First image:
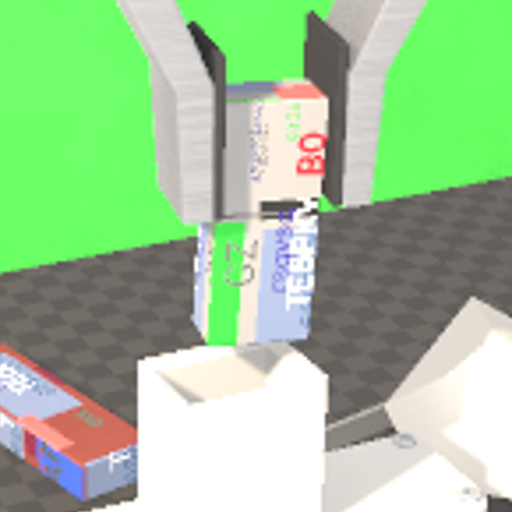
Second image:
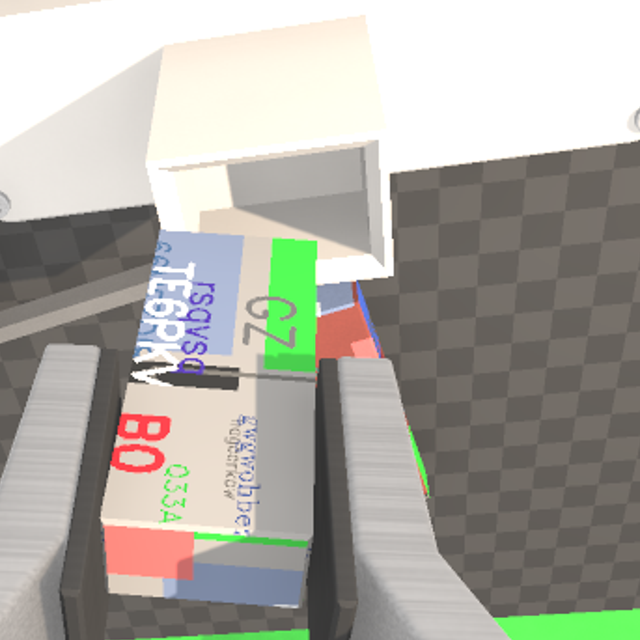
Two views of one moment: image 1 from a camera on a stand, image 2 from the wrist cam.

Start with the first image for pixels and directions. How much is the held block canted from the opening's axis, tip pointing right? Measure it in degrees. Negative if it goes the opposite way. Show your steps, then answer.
Tip at [249, 331]
50 mm back along its center line: [265, 122]
If it were straight, that would be at [255, 124]
The difference has a component of 10.2 px right
At about 4.66 px/mm, that's 10.2 / 4.66 = 2.2 mm
Its tail end leans asin(2.2 / 50) = 3° that way, so its tip points left
So: -3
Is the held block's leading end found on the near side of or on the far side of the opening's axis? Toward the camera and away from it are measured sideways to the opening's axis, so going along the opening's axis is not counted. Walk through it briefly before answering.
The first image: tip at [249, 331], opening at [231, 368]
The second image: tip at [236, 270], opening at [275, 221]
Let g be the gap along the axis, d the offset away from the first image's camera, and s the offset to the right in the first image
s ≈ 3.9 mm
In the first image it looks 8.5 mm out along the axis: 0.88 g + 0.47 d = 8.5
In the second image it looks 7.2 mm out along the axis: 0.53 g + 0.78 d - 0.32 s = 7.2
Solving: g = 6.1 mm, d = 6.7 mm
So: far side
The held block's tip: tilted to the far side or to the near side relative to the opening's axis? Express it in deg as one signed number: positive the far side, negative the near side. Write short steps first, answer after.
Tip at [249, 331]
50 mm back along its center line: [265, 122]
If it were straight, that would be at [255, 124]
The difference has a component of 1.7 px to the far side
At about 1.65 px/mm, that's 1.7 / 1.65 = 1.0 mm
Its tail end leans asin(1.0 / 50) = 1° that way, so its tip points to the near side
So: -1
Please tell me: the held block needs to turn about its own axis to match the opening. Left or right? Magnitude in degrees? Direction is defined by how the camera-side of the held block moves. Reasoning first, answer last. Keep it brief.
Across its tip, its midline runs from [202, 335] to [296, 328]
Matched to the opening, that would run from [206, 339] to [292, 324]
So it's rolled about 11° left
So: 11° right
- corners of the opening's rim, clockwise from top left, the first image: [156, 363], [267, 339], [307, 373], [193, 399]
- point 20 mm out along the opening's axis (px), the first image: [233, 288]
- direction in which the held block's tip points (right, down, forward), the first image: [-0.03, 0.88, 0.48]
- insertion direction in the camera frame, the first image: [0.02, 0.87, 0.49]
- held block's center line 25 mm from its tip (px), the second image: [224, 379]
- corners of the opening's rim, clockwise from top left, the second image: [171, 178], [365, 153], [372, 261], [194, 282]
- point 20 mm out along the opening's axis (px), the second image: [276, 300]
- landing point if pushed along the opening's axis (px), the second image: [237, 248]
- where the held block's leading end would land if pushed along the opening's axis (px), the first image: [249, 355]
